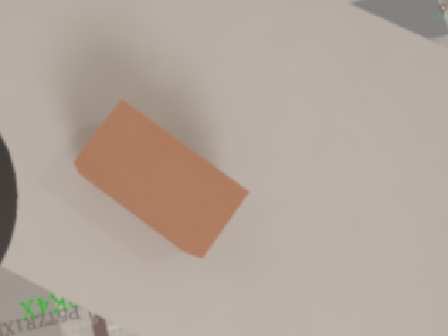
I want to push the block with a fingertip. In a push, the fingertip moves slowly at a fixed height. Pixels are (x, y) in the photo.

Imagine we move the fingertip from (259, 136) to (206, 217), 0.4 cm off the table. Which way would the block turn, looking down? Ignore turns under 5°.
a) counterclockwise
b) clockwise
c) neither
b
